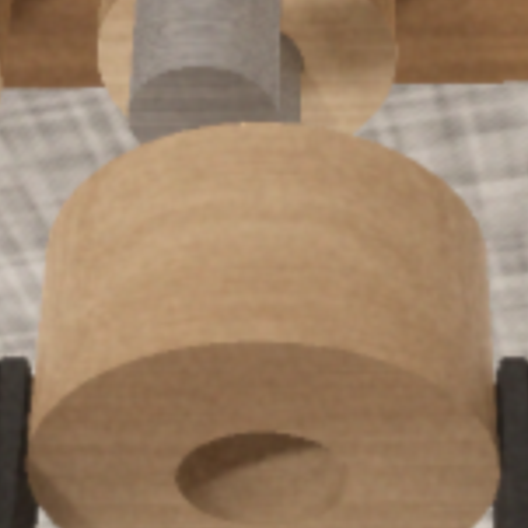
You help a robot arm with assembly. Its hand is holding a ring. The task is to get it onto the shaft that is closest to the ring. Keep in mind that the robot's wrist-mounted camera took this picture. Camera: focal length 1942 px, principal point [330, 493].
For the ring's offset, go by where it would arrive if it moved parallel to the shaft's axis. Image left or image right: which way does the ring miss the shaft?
Image right
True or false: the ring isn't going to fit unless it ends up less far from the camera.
True
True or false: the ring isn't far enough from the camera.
False
